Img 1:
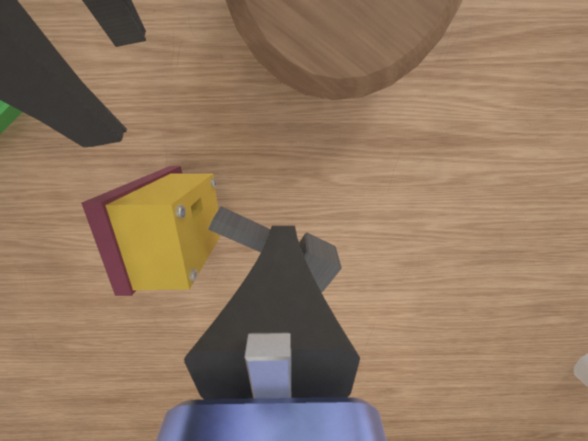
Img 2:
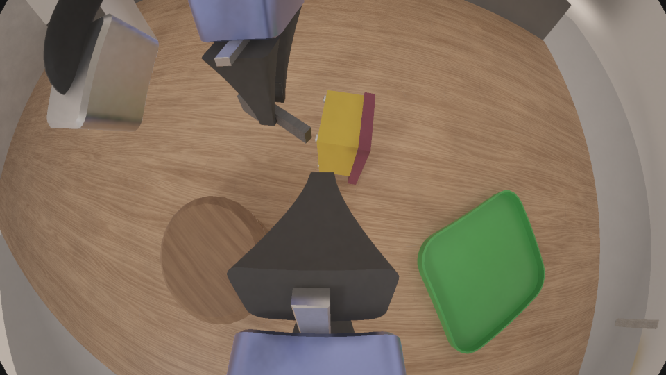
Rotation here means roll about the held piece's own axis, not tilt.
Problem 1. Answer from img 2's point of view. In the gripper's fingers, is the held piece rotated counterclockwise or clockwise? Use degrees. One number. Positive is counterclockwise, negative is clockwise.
+6
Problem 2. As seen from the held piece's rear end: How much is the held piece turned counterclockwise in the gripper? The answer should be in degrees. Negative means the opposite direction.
-6
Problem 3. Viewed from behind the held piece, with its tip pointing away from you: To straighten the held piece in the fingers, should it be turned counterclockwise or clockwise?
Counterclockwise
